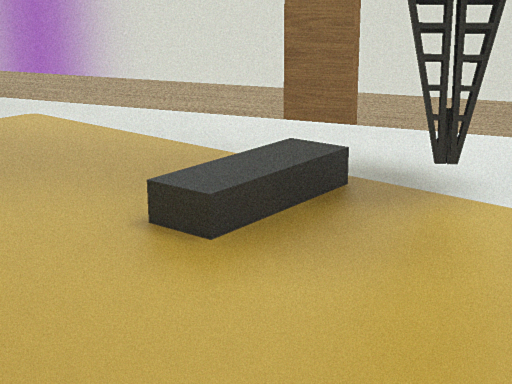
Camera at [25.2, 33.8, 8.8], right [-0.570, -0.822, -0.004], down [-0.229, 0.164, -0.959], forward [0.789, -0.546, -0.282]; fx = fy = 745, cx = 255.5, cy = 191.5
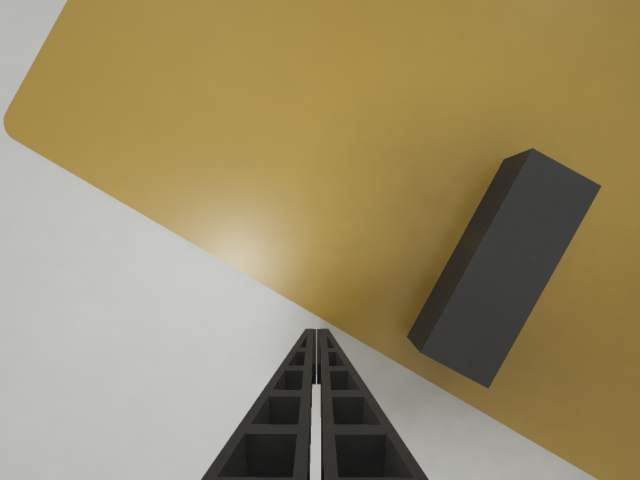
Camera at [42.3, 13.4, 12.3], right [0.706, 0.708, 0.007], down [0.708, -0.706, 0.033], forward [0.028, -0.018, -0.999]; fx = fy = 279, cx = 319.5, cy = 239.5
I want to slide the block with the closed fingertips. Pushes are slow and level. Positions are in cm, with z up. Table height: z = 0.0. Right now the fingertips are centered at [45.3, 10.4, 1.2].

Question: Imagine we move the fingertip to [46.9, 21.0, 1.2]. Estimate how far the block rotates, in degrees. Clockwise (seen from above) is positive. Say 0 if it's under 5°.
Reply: 15

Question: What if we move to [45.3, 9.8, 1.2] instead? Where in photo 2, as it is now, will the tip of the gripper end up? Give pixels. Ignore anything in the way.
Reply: [306, 346]

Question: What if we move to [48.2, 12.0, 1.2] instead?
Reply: [395, 358]
